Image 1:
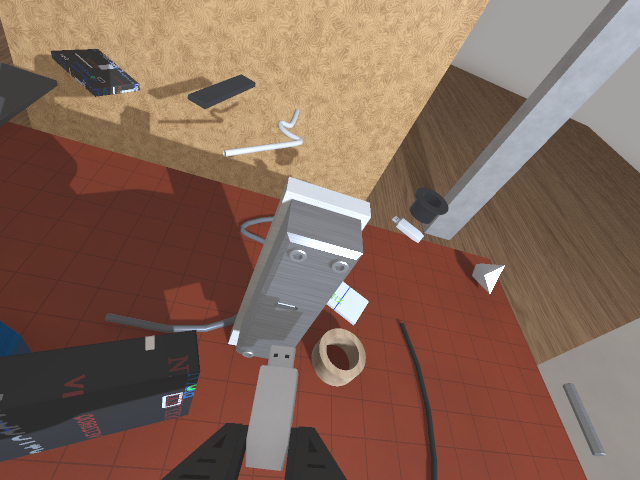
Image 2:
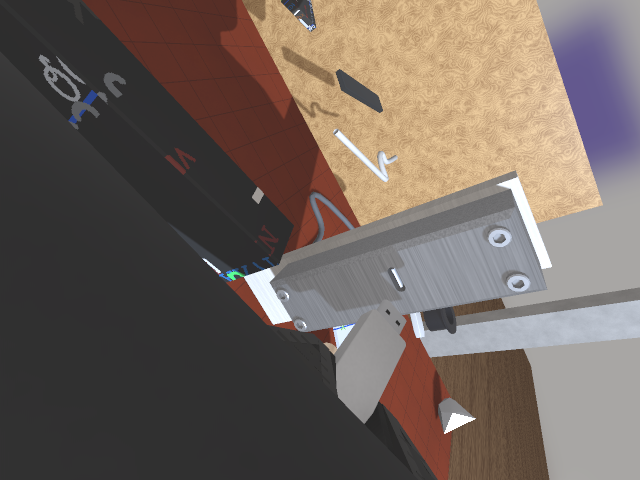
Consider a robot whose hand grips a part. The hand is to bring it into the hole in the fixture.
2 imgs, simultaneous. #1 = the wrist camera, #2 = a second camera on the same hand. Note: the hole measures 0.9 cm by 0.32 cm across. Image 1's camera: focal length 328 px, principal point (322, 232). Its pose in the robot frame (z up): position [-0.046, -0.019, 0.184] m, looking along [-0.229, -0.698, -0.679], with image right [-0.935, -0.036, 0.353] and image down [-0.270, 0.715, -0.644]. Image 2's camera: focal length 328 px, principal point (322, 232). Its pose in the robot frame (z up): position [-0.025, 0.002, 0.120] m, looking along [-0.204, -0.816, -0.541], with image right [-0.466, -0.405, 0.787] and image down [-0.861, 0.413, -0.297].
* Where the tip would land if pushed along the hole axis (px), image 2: (407, 277)

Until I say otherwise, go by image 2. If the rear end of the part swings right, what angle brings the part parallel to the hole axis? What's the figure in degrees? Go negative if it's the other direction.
7

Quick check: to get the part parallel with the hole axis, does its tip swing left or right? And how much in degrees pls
Left, 7 degrees

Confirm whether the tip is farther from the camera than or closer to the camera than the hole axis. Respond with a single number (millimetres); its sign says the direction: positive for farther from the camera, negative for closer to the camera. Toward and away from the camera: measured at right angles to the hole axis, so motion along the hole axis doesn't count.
-2.4
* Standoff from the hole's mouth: 17.0 mm

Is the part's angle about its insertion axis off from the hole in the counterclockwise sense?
Yes.

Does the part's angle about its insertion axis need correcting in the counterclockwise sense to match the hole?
No.
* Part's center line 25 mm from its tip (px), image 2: (349, 386)
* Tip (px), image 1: (283, 346)
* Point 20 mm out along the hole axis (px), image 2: (379, 320)
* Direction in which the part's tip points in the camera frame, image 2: [0.53, -0.45, 0.72]
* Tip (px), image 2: (394, 311)
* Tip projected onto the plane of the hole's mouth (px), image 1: (288, 301)
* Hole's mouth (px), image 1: (286, 306)
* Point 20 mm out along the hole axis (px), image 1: (279, 359)

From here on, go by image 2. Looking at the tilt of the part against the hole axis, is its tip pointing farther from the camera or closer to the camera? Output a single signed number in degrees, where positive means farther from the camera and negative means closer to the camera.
-6
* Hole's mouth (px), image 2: (396, 279)
